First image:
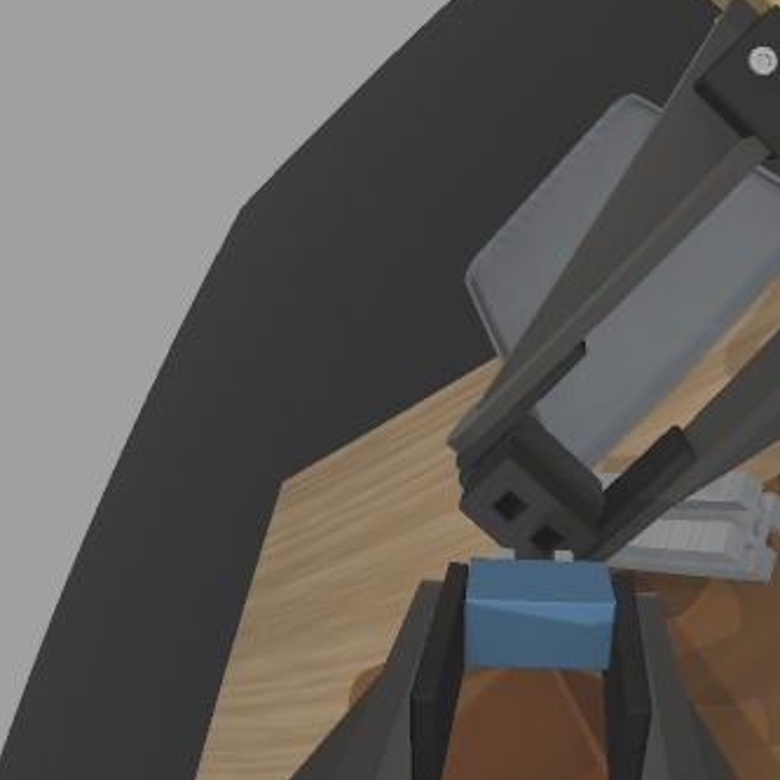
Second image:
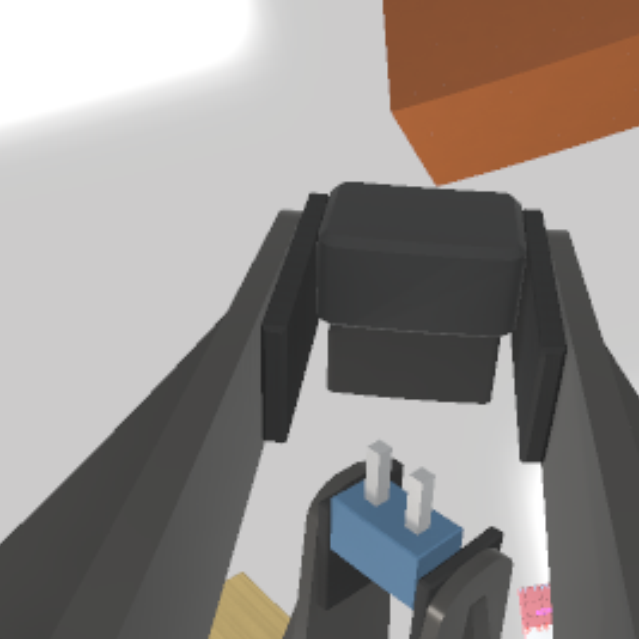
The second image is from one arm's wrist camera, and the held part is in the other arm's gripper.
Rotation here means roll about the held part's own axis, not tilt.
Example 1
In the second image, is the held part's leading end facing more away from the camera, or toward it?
toward
